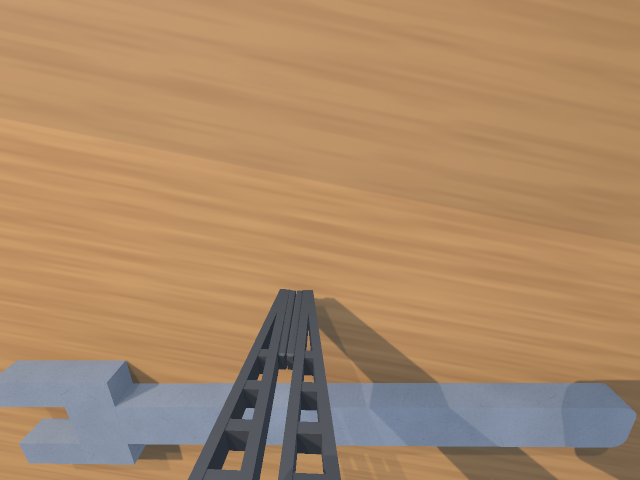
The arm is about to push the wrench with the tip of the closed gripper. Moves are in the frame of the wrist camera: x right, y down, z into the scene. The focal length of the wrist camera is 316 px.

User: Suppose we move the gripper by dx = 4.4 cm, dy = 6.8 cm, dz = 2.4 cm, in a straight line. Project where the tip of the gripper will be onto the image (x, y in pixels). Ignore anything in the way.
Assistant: [406, 447]

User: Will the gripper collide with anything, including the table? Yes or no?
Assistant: Yes

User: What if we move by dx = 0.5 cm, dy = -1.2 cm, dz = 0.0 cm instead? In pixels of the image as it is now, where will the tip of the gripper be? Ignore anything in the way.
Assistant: [311, 261]

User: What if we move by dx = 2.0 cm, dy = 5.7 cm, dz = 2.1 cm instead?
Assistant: [349, 424]
